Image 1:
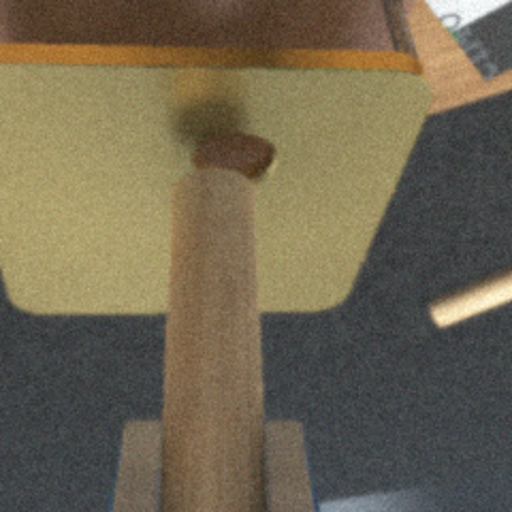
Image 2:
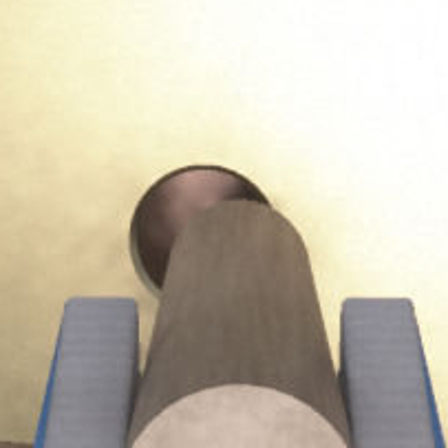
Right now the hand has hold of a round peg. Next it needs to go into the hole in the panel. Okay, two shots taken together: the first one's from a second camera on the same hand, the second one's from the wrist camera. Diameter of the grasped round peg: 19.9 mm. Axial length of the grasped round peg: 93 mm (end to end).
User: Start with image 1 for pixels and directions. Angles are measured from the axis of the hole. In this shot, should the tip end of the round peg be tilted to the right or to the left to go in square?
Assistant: It should be tilted to the left.

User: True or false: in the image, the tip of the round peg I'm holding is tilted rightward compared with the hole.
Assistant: True

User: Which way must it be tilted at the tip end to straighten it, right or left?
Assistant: left

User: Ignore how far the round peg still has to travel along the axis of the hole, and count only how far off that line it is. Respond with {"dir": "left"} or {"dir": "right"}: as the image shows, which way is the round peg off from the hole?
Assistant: {"dir": "left"}

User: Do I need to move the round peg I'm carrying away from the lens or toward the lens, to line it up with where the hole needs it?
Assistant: I need to move it away from the lens.

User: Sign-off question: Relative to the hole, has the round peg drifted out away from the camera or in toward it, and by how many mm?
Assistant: In toward the camera, 2.4 mm
